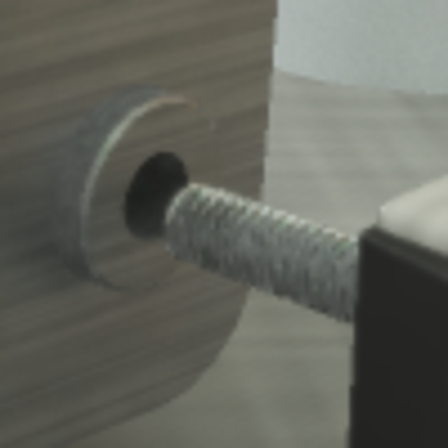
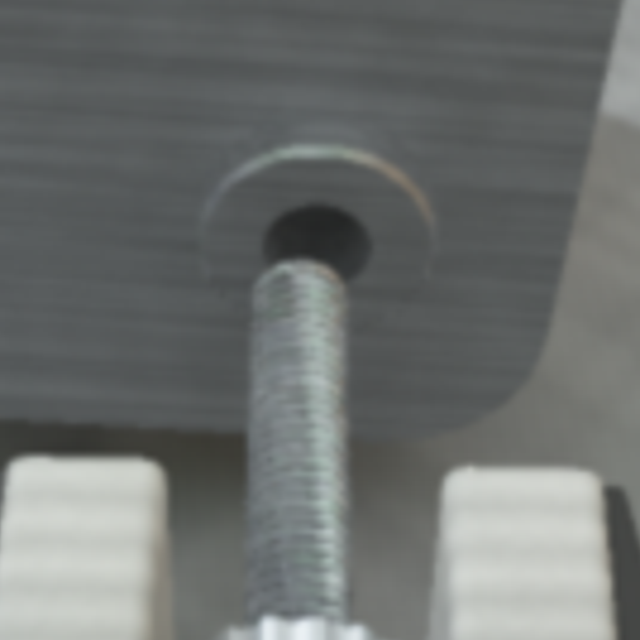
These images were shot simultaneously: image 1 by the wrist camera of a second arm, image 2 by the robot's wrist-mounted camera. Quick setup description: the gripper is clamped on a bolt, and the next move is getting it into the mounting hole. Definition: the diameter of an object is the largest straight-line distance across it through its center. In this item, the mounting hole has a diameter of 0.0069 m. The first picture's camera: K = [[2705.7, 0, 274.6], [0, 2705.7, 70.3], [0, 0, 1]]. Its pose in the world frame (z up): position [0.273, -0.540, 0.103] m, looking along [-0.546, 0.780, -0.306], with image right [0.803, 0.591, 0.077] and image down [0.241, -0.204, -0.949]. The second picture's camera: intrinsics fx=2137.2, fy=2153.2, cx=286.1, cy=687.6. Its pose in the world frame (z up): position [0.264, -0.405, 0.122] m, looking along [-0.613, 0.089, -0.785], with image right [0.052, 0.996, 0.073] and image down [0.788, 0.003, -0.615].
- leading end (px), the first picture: [188, 219]
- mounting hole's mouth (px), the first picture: [155, 196]
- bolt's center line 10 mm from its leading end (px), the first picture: [293, 258]
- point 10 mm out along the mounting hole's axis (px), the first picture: [257, 235]
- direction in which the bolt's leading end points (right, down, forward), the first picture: [-0.77, -0.24, 0.59]
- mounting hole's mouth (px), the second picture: [317, 248]
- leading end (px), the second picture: [299, 295]
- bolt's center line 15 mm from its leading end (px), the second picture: [298, 468]
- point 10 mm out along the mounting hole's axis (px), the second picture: [315, 357]
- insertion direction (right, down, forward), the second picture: [0.02, -0.79, 0.62]
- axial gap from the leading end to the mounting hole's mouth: 4.2 mm
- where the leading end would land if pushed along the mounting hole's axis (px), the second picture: [300, 251]
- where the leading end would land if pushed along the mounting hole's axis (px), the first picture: [146, 203]
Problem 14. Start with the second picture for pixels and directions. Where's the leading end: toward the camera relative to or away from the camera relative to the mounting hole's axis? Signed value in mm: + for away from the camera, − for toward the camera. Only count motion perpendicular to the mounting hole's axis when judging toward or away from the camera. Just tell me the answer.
+0.2
